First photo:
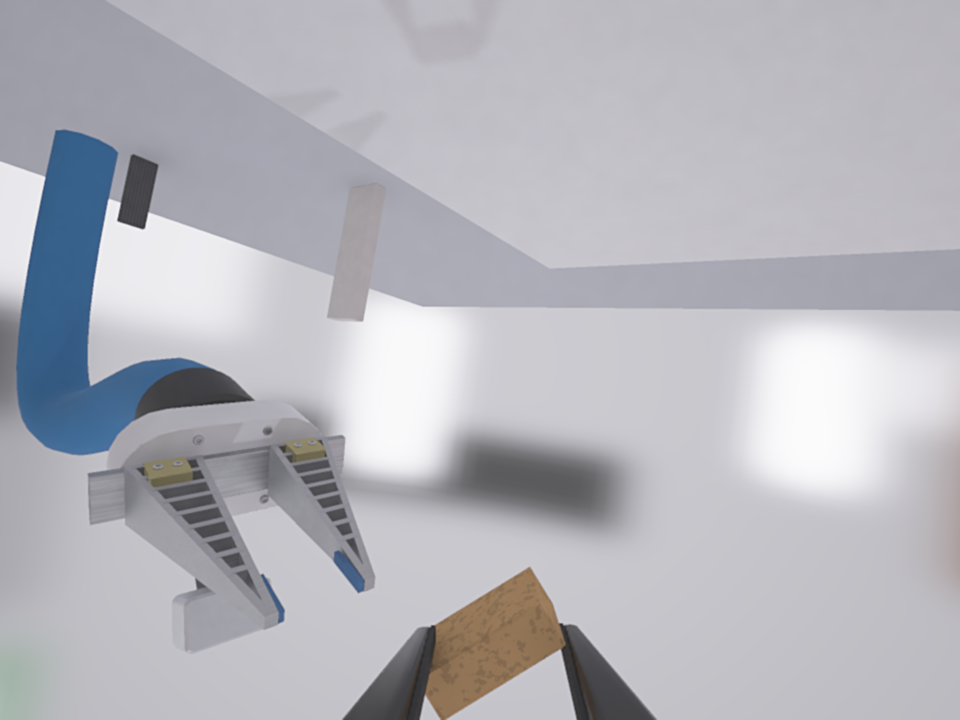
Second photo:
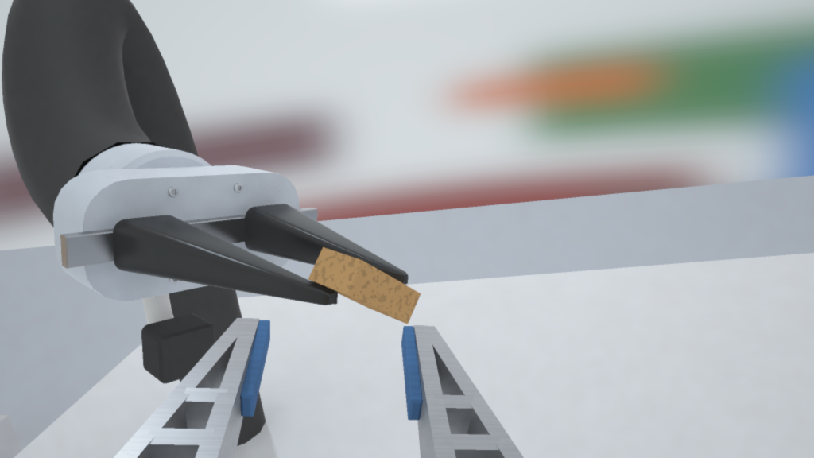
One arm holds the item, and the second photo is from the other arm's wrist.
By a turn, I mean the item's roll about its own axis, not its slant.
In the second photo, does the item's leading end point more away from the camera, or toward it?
Toward
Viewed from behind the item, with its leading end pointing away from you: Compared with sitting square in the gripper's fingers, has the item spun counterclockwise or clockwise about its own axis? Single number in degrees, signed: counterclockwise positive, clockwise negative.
+30
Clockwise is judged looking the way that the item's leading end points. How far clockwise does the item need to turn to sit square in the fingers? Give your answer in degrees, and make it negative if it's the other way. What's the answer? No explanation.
+30
